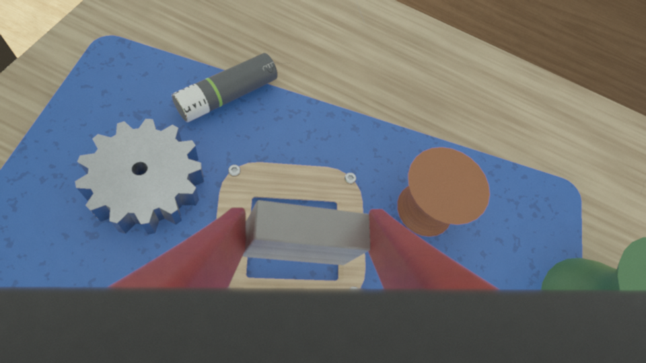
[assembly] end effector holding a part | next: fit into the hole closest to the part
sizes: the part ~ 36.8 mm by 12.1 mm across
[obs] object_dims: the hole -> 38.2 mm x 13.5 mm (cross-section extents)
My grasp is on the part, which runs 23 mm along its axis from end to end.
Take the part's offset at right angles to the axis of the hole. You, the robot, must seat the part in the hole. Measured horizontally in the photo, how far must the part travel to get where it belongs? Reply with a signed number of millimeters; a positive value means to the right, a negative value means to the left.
+1.4 mm
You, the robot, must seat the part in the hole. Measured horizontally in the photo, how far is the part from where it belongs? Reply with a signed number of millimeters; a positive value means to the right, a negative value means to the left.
-1.4 mm
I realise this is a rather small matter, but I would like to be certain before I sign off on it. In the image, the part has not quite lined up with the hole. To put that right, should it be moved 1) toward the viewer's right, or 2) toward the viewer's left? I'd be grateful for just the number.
1
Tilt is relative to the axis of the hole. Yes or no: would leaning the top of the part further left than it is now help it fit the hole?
yes
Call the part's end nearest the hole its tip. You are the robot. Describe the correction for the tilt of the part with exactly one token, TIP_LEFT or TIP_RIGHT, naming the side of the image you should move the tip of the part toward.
TIP_RIGHT
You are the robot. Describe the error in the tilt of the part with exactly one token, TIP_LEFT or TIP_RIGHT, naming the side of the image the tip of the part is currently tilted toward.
TIP_LEFT
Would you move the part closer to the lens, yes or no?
No
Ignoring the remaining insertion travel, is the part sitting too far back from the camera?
No.
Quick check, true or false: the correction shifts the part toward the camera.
False
